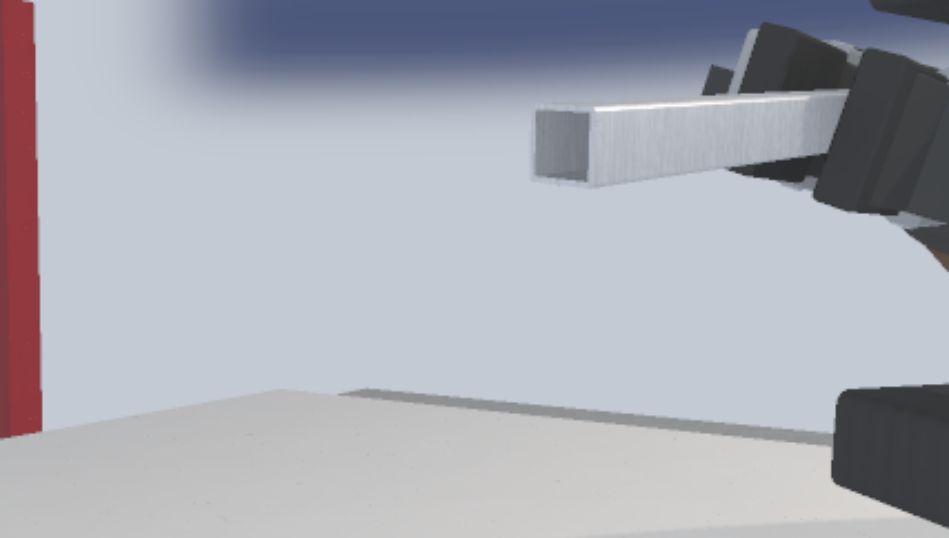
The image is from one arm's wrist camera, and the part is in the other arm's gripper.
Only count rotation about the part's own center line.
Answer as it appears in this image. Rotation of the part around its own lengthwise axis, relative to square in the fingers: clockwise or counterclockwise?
counterclockwise

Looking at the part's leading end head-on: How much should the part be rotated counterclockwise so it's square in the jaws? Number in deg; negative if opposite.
-13

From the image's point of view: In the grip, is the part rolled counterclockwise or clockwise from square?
counterclockwise
